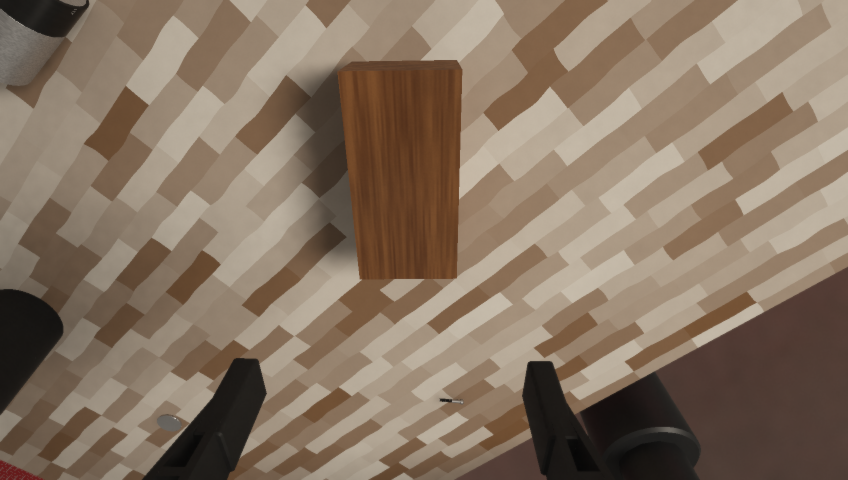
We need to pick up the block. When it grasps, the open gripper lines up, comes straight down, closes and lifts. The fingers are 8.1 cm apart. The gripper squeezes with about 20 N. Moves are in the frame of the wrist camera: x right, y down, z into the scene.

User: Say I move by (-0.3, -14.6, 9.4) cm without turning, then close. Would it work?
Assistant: No

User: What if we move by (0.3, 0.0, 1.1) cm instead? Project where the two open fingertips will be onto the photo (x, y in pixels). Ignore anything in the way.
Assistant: (284, 365) and (525, 368)

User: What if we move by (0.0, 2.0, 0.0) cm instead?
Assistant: (263, 442) and (524, 444)

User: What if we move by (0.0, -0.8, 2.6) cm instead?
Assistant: (290, 333) and (507, 335)

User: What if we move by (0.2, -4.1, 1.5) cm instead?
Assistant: (286, 242) and (521, 244)
